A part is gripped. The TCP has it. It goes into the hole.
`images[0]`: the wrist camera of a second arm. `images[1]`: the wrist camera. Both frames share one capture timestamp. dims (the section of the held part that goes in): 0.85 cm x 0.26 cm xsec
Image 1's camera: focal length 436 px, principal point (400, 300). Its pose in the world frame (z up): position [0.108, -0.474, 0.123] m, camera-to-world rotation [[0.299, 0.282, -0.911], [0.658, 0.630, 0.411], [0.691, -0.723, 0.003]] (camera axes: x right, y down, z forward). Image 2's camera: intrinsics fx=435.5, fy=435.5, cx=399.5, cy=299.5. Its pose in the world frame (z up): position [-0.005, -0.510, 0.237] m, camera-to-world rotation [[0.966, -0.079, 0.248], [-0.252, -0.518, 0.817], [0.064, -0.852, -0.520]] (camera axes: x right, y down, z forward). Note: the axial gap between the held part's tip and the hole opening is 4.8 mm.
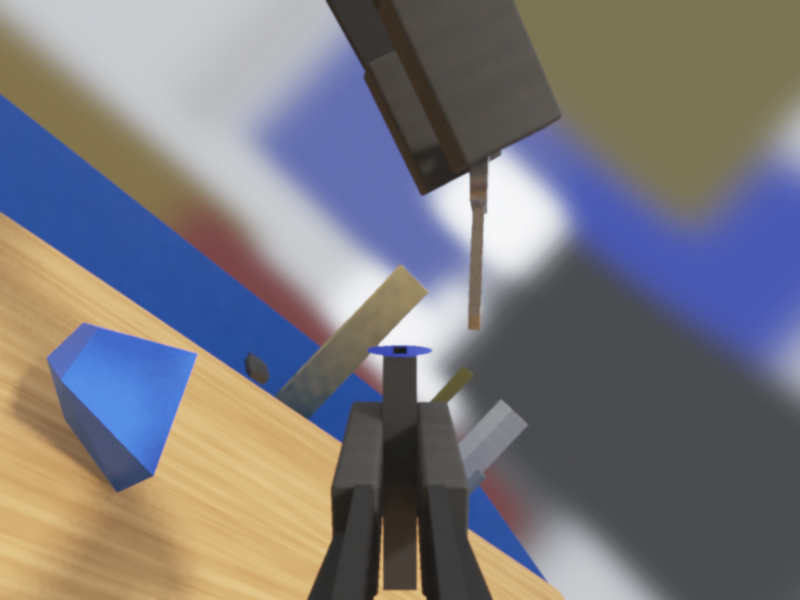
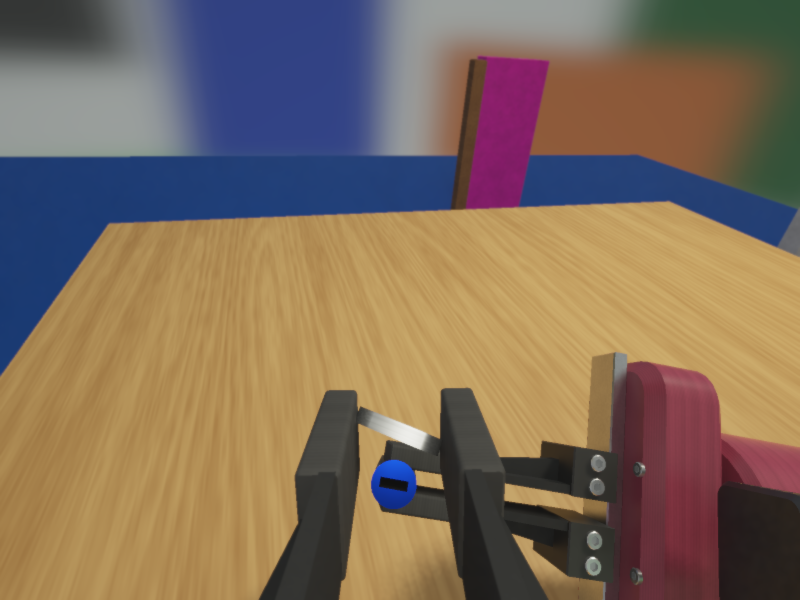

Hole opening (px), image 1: (400, 350)
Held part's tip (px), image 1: (474, 329)
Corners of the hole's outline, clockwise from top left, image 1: (393, 346), (406, 346), (407, 354), (392, 354)
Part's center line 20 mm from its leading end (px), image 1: (477, 237)
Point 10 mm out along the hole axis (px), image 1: (400, 305)
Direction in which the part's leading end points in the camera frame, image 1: [-0.04, 1.00, -0.01]
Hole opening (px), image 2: (393, 484)
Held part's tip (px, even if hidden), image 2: (407, 433)
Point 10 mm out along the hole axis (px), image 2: (393, 489)
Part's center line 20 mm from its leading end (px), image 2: (403, 432)
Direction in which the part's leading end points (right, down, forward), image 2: [0.07, 0.31, 0.95]
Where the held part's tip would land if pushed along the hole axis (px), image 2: (407, 432)
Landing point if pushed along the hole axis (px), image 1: (474, 351)
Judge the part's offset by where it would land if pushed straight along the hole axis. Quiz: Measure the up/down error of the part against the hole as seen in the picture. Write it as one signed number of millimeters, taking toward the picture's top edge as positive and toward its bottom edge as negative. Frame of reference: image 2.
+16 mm
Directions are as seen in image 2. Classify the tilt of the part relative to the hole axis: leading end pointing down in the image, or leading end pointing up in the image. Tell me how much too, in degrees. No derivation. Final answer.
3 deg down
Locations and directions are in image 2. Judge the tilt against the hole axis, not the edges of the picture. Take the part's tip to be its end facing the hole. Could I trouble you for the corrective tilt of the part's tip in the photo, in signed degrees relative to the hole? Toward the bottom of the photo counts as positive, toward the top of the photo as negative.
-3°
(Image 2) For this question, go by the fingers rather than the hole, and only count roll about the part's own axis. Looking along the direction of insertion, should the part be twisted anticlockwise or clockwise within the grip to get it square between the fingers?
anticlockwise
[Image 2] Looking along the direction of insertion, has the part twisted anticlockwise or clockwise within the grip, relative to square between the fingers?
clockwise
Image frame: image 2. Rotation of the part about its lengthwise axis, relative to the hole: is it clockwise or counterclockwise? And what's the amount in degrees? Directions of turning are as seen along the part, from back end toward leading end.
12 deg clockwise
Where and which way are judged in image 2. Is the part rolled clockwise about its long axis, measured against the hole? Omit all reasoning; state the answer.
Yes
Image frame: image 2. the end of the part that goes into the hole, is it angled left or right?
right
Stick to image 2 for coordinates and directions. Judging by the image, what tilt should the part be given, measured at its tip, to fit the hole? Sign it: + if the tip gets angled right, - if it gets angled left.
-4°
